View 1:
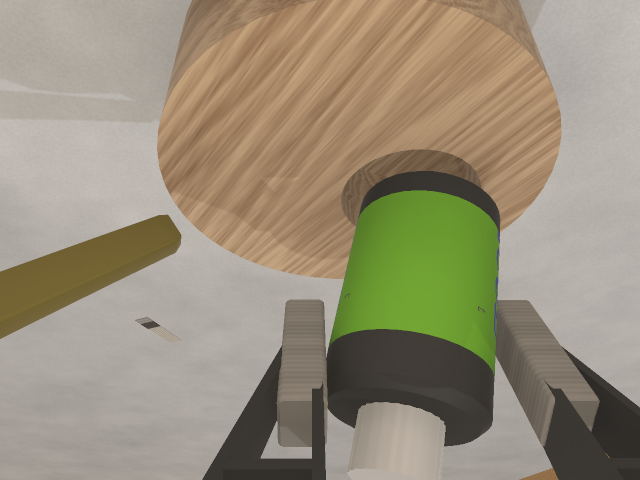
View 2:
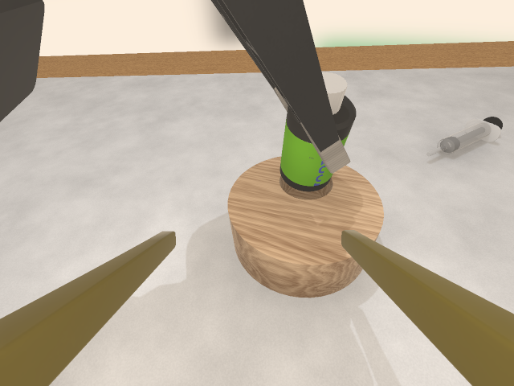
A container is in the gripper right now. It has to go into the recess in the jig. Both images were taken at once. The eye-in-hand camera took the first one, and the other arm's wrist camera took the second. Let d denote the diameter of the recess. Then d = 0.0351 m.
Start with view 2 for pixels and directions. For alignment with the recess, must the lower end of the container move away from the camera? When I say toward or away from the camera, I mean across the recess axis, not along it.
no
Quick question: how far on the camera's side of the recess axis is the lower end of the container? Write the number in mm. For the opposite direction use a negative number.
-4.5
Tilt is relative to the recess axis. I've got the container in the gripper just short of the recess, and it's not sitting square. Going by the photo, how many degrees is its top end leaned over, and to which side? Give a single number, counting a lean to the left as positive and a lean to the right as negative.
-6°
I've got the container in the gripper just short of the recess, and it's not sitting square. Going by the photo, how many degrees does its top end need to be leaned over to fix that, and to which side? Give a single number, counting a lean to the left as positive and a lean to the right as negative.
6°
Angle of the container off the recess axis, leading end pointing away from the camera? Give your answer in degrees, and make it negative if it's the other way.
12
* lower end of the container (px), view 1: (429, 212)
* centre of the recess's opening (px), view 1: (410, 198)
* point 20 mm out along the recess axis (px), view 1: (418, 265)
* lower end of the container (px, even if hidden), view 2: (305, 172)
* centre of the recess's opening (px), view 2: (305, 181)
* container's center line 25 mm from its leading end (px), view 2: (312, 145)
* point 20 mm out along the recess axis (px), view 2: (308, 156)
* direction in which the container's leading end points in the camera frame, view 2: [-0.01, 0.57, 0.82]
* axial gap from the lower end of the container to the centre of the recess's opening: 3.8 mm
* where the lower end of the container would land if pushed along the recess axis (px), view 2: (304, 176)
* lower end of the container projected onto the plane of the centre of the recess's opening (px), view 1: (427, 201)
